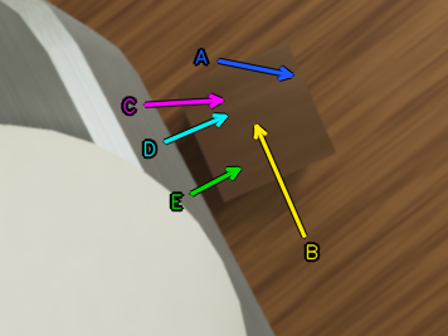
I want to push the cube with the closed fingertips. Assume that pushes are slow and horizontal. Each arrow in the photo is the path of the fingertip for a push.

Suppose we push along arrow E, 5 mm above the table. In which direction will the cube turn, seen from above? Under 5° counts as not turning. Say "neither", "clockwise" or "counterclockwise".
counterclockwise

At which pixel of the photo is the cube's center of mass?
(255, 123)

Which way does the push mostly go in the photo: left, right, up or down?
right
